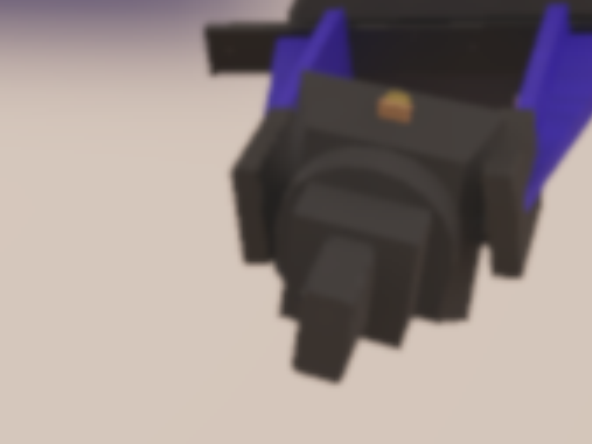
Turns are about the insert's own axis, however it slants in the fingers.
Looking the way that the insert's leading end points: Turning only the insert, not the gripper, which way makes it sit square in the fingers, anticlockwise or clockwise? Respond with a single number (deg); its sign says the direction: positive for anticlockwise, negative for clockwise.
-14

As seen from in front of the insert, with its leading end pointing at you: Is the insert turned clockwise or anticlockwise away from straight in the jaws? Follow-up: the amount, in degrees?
Clockwise, 14°

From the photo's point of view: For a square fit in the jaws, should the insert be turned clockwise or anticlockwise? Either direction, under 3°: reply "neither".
Anticlockwise

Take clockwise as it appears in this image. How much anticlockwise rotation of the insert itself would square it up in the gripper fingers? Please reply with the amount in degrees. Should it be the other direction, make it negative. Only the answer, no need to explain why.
14
